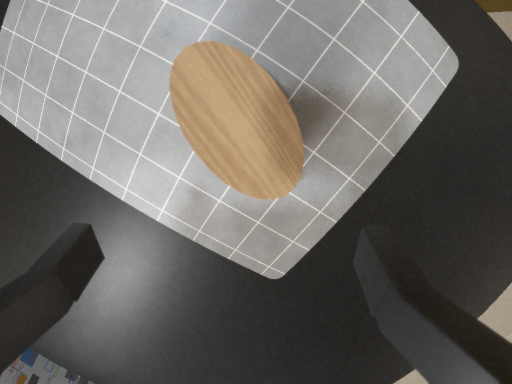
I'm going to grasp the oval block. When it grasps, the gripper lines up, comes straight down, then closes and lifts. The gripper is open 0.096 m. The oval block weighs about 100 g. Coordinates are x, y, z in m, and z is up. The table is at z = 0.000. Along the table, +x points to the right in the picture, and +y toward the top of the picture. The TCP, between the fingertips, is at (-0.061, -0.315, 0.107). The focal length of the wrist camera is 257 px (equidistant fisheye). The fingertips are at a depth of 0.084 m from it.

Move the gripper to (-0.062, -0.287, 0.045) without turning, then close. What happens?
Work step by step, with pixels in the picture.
Open fingertips: (144, 127) and (327, 122)
Their height above the table: 0.045 m
Way in: clear.
Between the pads: nothing. They close 0.007 m short of it.
Answer: The fingers miss it, and close on air.

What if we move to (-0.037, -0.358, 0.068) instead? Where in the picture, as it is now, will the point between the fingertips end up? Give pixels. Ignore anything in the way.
(277, 263)

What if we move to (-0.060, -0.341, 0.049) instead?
(237, 219)

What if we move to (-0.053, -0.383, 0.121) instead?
(243, 371)

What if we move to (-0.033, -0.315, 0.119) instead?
(304, 275)

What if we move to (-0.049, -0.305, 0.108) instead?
(253, 229)

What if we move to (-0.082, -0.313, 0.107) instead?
(157, 239)
